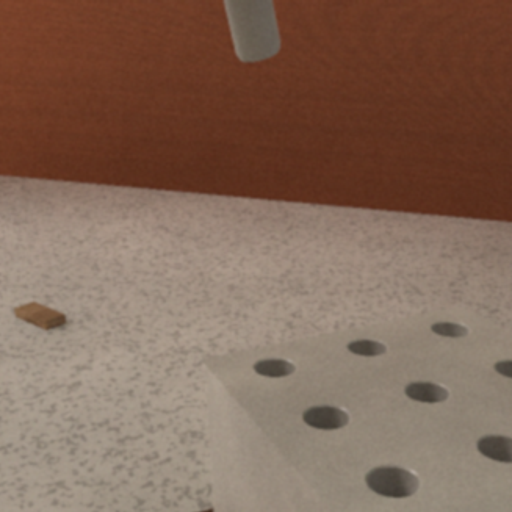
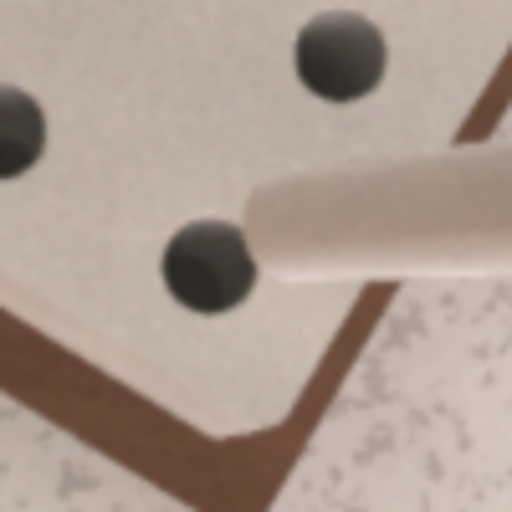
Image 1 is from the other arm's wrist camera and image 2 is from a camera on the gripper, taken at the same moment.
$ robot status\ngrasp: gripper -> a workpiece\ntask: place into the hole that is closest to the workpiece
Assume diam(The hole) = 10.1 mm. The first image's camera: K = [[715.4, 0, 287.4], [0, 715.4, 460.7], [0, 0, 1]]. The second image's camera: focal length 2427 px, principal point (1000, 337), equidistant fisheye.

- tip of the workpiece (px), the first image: (259, 53)
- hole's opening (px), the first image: (275, 366)
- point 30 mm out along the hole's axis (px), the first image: (274, 244)
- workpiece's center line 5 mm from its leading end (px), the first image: (253, 25)
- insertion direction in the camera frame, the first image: [0.00, 0.83, 0.56]
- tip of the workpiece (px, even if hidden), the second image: (288, 225)
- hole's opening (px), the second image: (209, 265)
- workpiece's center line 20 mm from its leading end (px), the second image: (400, 215)
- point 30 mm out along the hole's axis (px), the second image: (236, 236)
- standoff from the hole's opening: 66.8 mm
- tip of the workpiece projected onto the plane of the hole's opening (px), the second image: (215, 291)
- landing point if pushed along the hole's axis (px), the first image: (264, 365)

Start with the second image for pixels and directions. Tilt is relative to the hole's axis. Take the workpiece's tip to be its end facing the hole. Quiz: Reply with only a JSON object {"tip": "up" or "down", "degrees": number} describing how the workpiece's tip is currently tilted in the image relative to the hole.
{"tip": "up", "degrees": 3.2}

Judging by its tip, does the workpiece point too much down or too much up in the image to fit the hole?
up

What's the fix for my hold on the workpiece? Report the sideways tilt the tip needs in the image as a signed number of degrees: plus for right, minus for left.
16.7°

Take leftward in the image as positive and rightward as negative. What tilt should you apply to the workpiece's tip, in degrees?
-16.7°

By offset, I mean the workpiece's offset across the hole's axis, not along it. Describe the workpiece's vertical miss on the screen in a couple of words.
Too far down
